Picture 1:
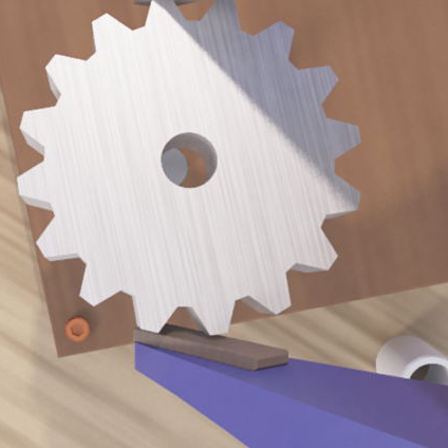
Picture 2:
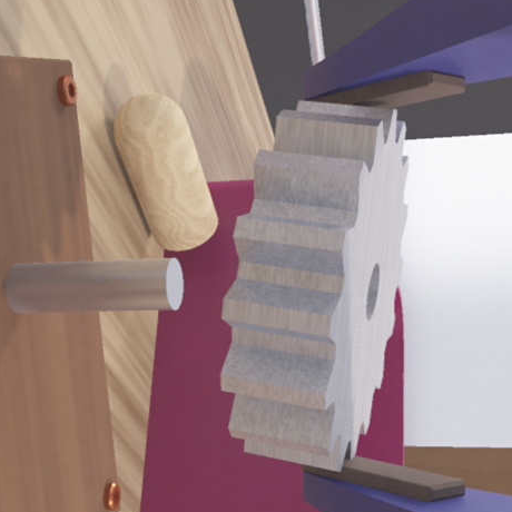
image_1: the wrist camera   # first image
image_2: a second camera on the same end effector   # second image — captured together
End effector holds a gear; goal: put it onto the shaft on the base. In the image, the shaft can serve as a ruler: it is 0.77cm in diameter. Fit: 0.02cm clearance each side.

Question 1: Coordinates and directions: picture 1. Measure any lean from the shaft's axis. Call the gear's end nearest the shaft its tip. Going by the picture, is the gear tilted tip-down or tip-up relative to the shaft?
tip-down
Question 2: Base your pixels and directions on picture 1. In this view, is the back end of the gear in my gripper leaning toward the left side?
No
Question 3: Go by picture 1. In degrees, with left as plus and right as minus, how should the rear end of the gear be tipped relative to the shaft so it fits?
+3°
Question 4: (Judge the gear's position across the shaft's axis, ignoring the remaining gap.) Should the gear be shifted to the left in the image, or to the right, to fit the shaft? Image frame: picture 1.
It should be shifted to the left.
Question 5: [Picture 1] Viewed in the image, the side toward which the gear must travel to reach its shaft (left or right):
Left
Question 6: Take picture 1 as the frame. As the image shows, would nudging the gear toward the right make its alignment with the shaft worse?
Yes
